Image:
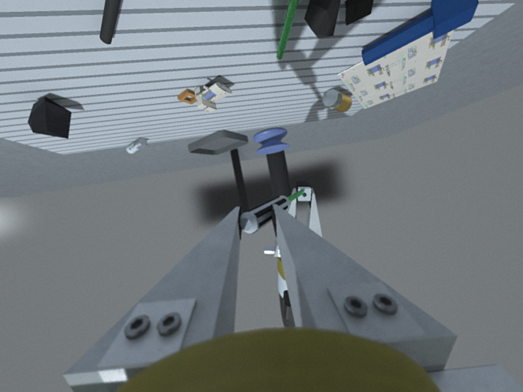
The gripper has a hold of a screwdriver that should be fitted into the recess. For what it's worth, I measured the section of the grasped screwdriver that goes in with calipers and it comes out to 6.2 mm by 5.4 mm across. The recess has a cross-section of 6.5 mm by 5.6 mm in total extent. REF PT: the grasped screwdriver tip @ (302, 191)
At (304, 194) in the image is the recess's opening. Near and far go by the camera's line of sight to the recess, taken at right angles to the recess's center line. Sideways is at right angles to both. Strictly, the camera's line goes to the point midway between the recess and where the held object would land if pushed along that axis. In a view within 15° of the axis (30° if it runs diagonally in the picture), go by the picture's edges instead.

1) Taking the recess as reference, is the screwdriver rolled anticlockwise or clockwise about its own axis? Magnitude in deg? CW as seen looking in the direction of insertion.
Can't tell exactly from this view: probably between 2° clockwise and 50° anticlockwise. I'd look again from closer, or from another side.
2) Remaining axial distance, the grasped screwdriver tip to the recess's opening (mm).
Can't tell exactly at this size: roughly 0 to 5 mm. A closer look would help.
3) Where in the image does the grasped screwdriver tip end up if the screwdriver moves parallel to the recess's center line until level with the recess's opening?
(302, 191)
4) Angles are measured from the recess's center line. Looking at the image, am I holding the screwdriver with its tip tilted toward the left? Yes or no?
No
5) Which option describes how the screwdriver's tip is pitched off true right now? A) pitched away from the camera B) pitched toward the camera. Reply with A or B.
A
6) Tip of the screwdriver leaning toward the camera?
No
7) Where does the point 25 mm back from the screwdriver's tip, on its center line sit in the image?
(296, 195)
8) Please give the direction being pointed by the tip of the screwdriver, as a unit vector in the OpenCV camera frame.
[0.48, -0.19, 0.86]
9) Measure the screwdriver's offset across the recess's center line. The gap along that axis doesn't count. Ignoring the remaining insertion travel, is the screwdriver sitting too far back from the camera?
No.
